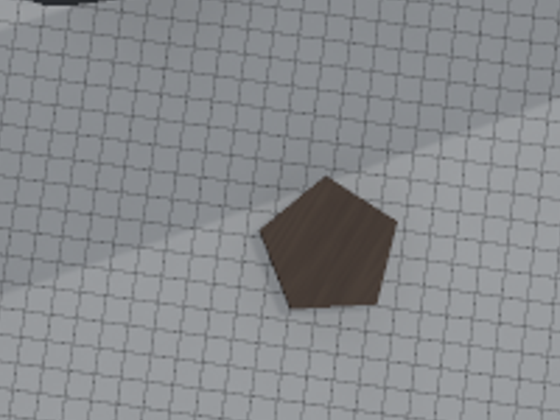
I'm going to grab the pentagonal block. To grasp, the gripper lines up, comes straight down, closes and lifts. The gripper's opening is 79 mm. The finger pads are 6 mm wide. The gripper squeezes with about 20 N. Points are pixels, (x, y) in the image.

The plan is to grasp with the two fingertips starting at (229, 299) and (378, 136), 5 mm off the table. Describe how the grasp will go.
It's held firmly, and lifts cleanly.
